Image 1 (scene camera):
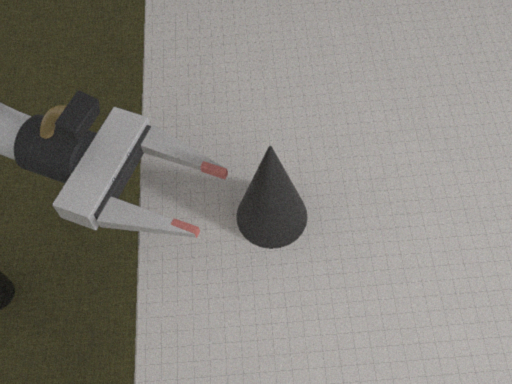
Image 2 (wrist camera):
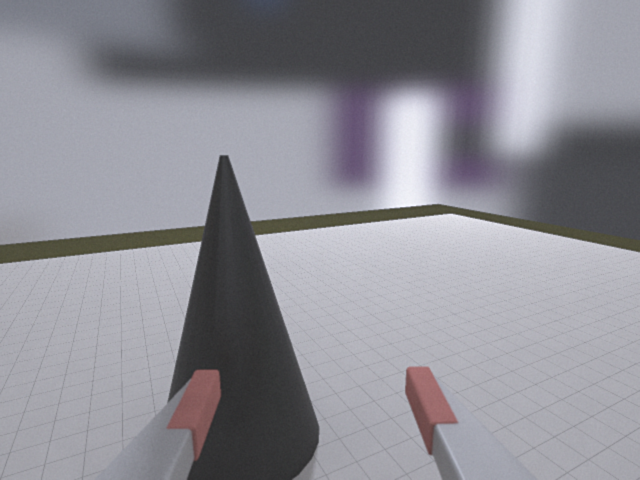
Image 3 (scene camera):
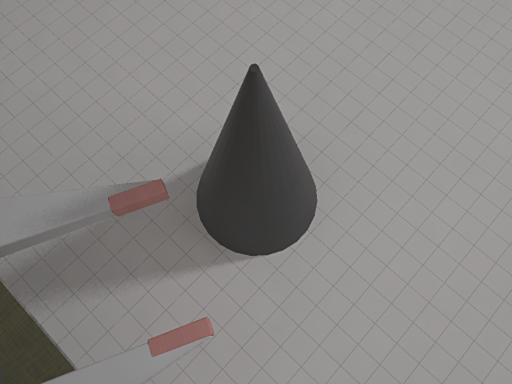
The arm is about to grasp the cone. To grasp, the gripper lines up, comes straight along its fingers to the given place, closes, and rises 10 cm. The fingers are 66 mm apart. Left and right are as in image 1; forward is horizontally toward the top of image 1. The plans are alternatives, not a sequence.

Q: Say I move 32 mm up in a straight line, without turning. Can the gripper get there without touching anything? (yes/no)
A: yes

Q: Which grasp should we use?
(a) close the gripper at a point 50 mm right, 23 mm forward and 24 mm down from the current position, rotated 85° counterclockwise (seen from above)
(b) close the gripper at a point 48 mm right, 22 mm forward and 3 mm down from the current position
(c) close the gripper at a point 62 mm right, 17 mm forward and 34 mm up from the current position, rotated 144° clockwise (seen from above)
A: (c)
